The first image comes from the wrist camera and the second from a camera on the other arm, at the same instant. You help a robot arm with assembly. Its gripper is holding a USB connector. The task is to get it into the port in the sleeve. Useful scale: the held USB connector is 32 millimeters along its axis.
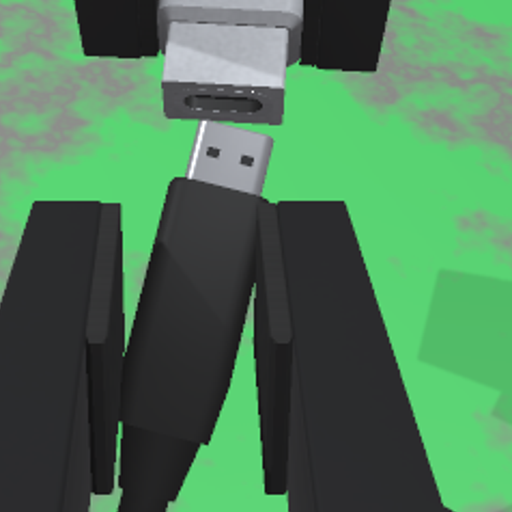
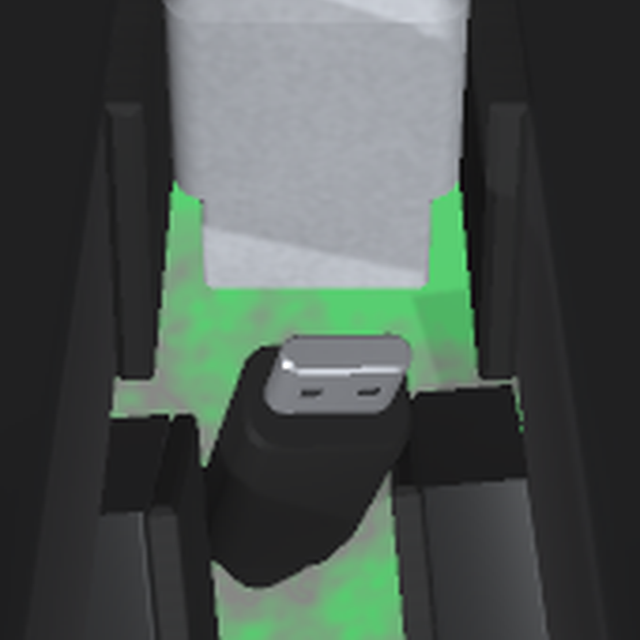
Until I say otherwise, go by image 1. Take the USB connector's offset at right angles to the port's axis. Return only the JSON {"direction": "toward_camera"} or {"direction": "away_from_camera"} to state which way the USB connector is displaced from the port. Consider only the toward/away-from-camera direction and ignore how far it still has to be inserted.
{"direction": "toward_camera"}

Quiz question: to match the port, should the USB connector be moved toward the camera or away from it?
Away from it

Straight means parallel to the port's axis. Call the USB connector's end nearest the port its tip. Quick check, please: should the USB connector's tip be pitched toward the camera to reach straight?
No

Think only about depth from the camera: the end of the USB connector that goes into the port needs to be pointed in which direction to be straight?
Away from the camera

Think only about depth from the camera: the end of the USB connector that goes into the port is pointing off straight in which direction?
Toward the camera

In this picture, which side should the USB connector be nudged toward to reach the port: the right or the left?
It should be nudged toward the left.

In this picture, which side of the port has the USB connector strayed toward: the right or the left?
It has strayed toward the right.

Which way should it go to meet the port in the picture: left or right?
Left

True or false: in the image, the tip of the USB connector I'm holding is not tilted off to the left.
True

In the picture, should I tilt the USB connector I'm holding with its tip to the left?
Yes

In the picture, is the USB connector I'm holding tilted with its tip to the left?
No
